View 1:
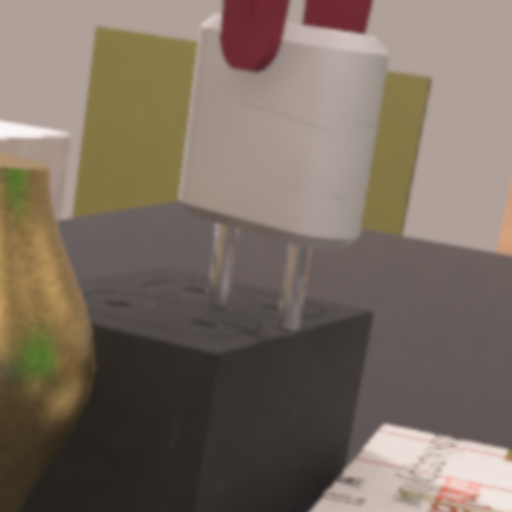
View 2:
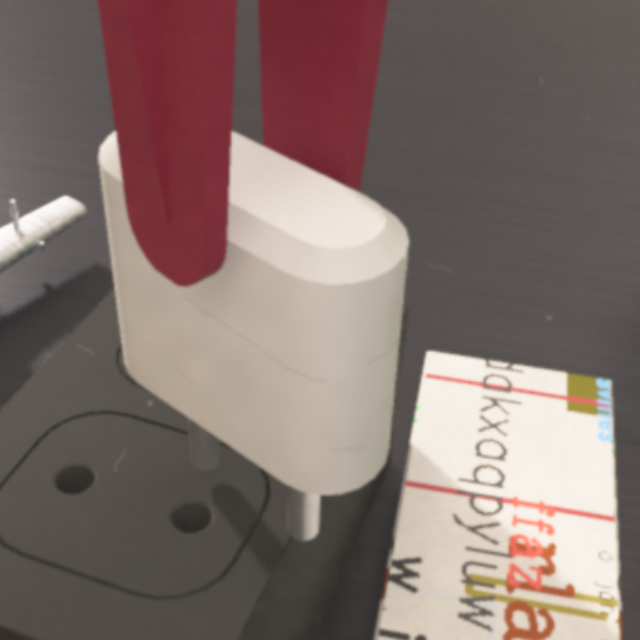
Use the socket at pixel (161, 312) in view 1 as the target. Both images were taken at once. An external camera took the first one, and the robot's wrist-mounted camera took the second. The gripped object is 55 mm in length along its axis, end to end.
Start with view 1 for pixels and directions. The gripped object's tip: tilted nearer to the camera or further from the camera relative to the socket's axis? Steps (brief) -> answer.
If it were straight, the gripped object would be seen about 81° from end-on
It's seen about 78° from end-on
Its back end leans 81 - 78 = 3° nearer to the camera, so its tip points further from the camera
Answer: Further
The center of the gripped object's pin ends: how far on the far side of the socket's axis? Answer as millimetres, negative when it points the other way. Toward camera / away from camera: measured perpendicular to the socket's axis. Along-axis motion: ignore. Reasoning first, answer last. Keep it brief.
View 1: tip at (251, 317), socket at (161, 312)
View 2: tip at (253, 494), socket at (132, 496)
Let g be the gap along the axis, d the offset away from view 1's camera, and s the offset to the right in view 1
s ≈ 17.5 mm
In view 1 it looks 1.6 mm out along the axis: 0.99 g + 0.17 d = 1.6
In view 2 it looks -2.1 mm out along the axis: 0.68 g + 0.73 d - 0.12 s = -2.1
Solving: g = 1.9 mm, d = -1.8 mm
Answer: -1.8
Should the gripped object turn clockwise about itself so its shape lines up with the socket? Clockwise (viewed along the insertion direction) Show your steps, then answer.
Across its tip, its midline runs from (209, 303) to (295, 332)
Matched to the socket, that would run from (198, 305) to (306, 329)
So it's rolled about 20° clockwise
Answer: No
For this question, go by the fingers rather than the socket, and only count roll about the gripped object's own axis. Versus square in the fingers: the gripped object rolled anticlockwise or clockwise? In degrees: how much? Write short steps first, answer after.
Across its tip, its midline runs from (209, 303) to (295, 332)
Square in the fingers, that would run from (213, 303) to (291, 332)
So it's rolled about 6° anticlockwise
Answer: 6° anticlockwise
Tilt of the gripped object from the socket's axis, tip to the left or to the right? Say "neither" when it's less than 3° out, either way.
neither
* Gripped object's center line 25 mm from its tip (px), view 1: (270, 188)
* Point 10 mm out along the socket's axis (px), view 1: (169, 262)
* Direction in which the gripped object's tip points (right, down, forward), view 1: [-0.12, 0.93, 0.34]
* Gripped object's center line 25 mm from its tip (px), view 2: (250, 367)
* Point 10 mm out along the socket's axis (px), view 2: (127, 447)
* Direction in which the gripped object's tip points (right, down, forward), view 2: [-0.04, 0.78, 0.63]
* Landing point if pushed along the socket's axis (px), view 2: (253, 504)
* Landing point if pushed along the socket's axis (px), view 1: (249, 327)
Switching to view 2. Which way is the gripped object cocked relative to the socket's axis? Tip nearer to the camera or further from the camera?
Further
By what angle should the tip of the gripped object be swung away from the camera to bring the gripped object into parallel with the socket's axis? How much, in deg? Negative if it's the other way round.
-2
